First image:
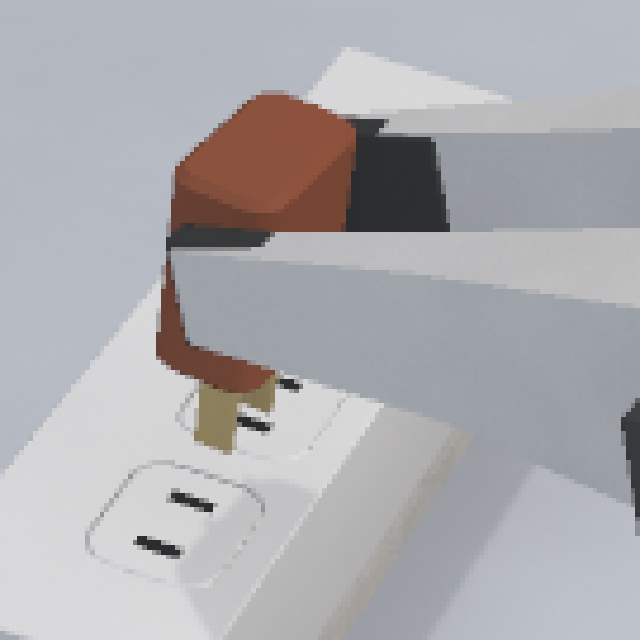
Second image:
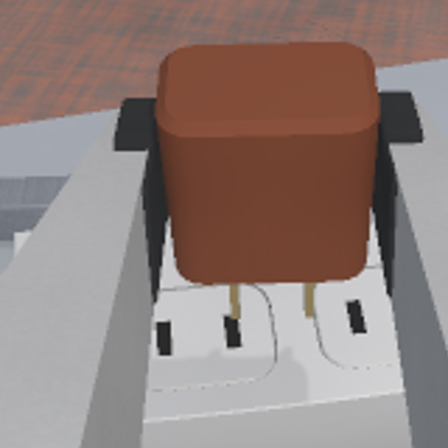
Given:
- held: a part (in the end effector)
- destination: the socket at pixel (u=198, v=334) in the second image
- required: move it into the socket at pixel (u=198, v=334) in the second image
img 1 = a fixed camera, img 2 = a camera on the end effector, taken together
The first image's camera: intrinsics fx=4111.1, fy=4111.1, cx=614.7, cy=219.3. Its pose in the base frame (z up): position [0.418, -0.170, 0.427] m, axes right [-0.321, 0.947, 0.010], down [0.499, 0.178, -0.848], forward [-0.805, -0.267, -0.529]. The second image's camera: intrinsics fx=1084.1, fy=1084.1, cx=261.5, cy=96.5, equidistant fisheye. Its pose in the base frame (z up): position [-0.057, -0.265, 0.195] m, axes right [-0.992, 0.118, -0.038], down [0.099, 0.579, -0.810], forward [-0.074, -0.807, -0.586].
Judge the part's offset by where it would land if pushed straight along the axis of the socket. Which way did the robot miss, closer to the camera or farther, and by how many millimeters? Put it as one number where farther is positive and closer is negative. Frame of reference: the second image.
-2 mm
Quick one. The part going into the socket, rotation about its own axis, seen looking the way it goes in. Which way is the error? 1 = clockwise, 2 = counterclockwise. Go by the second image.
1
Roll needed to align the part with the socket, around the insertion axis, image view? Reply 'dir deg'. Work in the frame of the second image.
ccw 6
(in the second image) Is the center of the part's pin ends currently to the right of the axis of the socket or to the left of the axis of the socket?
Right
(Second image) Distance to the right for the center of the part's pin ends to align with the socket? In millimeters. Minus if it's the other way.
-14
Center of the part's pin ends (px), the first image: (233, 426)
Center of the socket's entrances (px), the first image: (175, 524)
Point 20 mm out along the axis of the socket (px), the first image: (186, 423)
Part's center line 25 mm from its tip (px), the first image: (249, 299)
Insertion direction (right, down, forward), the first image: [-0.15, 0.81, 0.56]
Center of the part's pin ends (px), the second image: (272, 305)
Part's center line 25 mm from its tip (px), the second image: (270, 214)
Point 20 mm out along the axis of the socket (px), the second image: (190, 270)
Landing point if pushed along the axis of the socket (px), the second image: (272, 340)
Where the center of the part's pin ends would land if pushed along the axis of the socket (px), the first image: (227, 482)
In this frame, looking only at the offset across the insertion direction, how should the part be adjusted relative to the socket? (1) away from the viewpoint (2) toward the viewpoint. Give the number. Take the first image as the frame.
2
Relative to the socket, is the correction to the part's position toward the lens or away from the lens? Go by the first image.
Toward the lens
